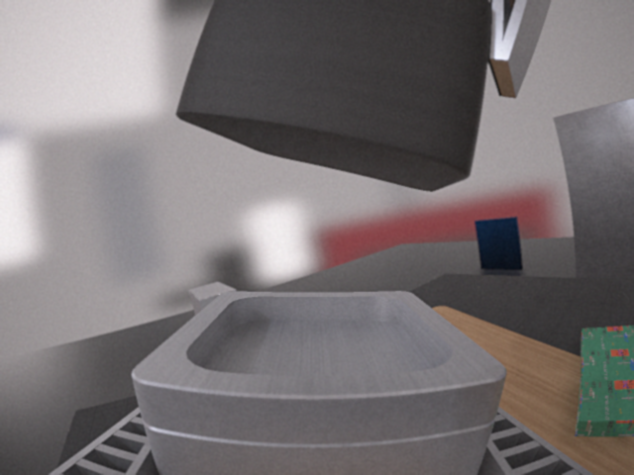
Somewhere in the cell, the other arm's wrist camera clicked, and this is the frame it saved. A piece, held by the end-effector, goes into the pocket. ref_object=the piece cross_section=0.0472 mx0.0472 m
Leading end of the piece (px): (329, 158)
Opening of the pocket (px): (318, 323)
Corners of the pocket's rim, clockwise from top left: (236, 295), (396, 295), (469, 364), (169, 366)
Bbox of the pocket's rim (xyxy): [169, 295, 469, 366]
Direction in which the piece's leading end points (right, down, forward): [-0.23, 0.96, 0.13]
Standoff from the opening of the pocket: 35.8 mm
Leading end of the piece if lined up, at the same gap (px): (318, 164)
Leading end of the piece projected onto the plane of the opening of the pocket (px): (328, 335)
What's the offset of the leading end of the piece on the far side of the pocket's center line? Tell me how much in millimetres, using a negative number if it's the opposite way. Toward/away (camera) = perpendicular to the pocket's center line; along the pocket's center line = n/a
-7.5
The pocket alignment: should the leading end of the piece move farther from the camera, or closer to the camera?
Farther
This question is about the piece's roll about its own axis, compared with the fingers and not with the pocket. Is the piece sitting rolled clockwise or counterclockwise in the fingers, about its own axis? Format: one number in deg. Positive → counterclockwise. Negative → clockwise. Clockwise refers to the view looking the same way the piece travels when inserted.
27
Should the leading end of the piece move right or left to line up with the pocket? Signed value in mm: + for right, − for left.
-2.2
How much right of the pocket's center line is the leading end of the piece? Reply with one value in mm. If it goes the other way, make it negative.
2.2
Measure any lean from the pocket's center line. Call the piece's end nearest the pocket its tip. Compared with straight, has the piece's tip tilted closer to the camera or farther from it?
Farther from the camera.
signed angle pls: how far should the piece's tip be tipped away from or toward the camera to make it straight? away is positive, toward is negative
-4°
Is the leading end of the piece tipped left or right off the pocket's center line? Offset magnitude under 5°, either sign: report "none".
Left
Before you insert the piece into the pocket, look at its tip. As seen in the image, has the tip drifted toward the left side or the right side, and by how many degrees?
The left side, 14 degrees
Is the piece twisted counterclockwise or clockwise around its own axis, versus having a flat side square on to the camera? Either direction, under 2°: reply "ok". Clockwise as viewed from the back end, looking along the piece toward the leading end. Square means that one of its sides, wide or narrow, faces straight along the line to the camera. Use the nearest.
Clockwise
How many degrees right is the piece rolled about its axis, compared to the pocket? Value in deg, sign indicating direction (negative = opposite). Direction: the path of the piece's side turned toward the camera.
-13
